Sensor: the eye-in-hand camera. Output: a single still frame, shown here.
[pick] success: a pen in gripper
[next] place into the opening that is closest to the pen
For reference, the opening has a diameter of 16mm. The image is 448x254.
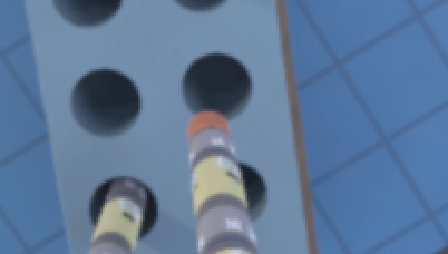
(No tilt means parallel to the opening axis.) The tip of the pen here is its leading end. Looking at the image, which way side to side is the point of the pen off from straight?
Left

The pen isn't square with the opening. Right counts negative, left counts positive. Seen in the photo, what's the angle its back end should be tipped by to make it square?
4°

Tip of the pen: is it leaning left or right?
Left.

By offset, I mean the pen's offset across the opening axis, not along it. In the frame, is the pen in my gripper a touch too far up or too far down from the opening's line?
down

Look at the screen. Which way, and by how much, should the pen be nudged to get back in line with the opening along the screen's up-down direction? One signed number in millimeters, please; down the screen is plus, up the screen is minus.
-5.6 mm

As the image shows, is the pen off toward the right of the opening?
No

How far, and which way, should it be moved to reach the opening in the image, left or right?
1.5 mm right
